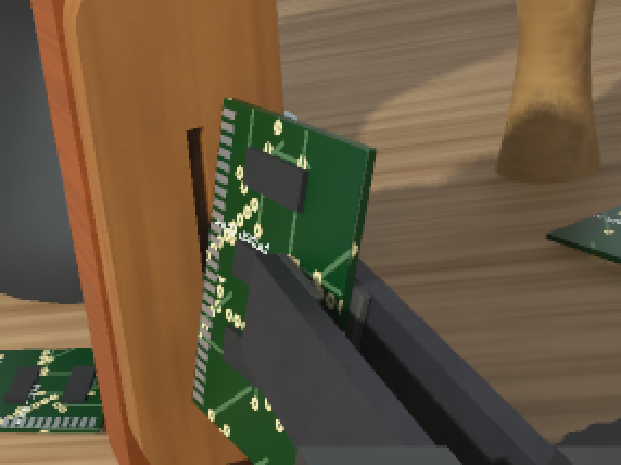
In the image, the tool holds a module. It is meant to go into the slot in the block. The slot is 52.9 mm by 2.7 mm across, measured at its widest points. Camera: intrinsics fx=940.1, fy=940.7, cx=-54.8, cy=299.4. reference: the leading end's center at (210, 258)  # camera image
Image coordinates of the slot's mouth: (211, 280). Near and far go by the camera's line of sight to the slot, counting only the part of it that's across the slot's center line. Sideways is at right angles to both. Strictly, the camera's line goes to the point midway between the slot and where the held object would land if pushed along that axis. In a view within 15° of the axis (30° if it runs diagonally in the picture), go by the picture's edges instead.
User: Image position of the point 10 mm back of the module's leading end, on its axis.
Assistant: (241, 280)
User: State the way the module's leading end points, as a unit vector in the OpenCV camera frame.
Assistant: [-0.22, -0.37, 0.90]
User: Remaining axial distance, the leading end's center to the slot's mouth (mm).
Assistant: 2.1 mm
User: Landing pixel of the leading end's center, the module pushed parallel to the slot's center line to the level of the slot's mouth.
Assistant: (206, 253)
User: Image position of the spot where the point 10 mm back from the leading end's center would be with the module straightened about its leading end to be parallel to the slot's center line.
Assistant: (234, 282)
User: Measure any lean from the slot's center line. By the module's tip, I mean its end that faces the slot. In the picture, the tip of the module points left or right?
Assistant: left
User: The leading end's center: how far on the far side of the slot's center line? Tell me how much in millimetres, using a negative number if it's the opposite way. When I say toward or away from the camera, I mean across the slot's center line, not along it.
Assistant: -4.5
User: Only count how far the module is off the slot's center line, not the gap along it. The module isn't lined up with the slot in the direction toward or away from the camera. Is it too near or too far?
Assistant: Too near
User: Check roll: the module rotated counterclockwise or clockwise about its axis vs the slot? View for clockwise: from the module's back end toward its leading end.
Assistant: Clockwise
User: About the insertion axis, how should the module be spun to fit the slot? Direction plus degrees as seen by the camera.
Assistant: CCW 13°
